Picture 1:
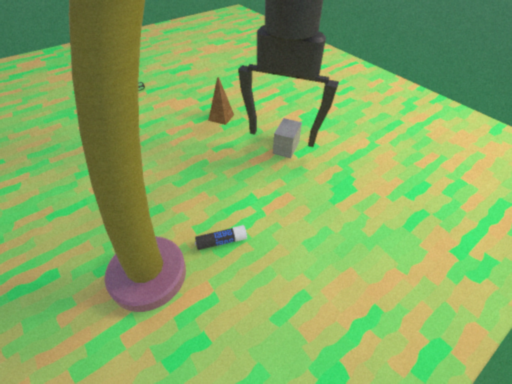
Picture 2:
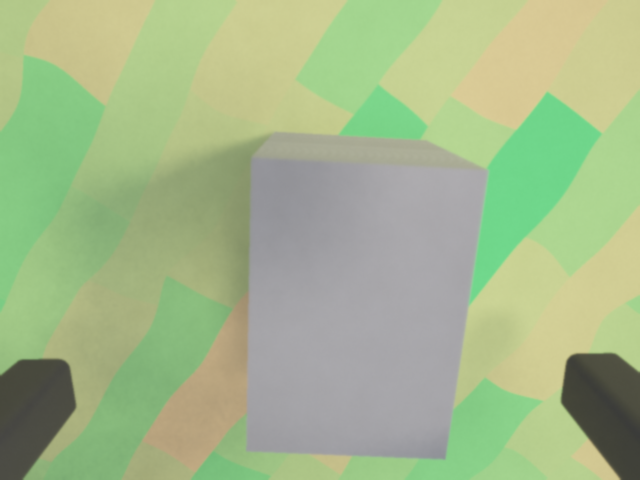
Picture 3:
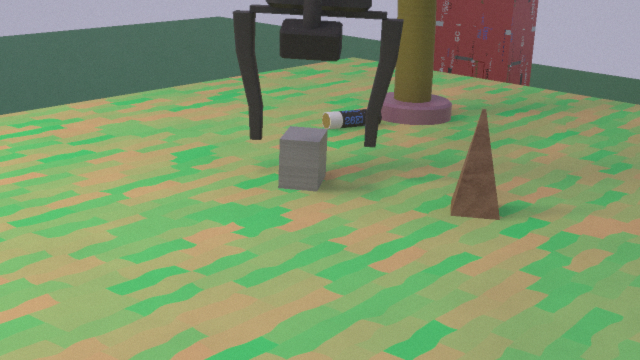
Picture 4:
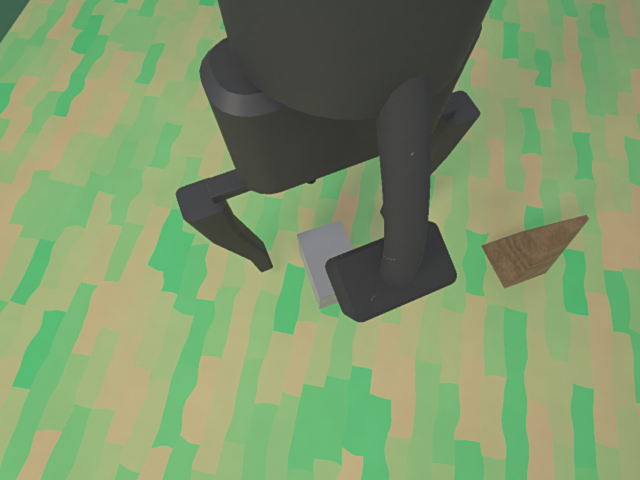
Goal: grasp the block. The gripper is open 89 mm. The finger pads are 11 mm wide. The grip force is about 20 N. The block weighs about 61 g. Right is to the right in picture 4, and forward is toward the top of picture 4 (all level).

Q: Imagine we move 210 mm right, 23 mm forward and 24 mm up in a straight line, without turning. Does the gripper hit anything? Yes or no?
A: Yes
